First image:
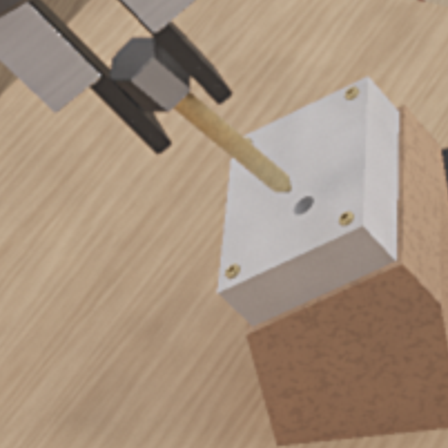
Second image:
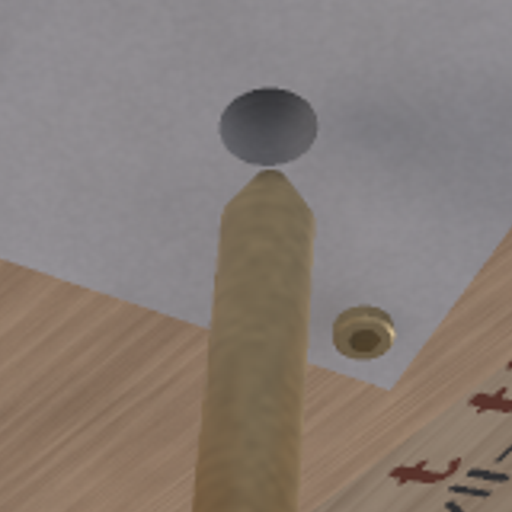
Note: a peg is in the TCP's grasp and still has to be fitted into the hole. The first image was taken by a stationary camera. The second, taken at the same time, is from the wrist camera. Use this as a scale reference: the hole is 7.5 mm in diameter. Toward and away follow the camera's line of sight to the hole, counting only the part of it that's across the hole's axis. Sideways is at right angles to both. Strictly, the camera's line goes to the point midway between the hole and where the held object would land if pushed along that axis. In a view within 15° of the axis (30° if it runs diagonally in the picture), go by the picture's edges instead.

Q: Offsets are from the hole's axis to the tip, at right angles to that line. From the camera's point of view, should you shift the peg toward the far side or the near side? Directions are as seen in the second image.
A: The far side
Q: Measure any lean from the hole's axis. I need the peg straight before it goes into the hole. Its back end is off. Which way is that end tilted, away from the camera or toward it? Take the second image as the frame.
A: Away from the camera.
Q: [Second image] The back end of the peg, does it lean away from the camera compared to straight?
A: Yes
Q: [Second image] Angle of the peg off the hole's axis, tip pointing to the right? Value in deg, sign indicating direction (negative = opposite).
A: 5
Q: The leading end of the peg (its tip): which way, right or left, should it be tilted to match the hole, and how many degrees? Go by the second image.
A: Left, 5°
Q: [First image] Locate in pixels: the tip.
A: (288, 189)
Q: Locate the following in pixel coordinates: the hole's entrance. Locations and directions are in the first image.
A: (303, 205)
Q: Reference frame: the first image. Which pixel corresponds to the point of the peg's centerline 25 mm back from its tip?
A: (236, 145)
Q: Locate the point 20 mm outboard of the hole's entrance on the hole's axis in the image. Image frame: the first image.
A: (264, 164)
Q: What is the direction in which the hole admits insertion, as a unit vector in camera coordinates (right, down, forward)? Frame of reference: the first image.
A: [0.44, 0.63, 0.64]
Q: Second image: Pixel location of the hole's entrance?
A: (268, 127)
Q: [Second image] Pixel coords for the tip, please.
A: (271, 181)
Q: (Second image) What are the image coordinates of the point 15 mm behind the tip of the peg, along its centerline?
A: (258, 338)
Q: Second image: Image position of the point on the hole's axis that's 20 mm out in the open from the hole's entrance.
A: (275, 307)
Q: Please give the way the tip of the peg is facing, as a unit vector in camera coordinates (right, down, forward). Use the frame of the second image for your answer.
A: [0.08, -0.74, 0.67]
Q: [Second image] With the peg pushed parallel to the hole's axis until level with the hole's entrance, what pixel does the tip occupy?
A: (268, 119)
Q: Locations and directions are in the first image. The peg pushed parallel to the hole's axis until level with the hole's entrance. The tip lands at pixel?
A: (302, 204)
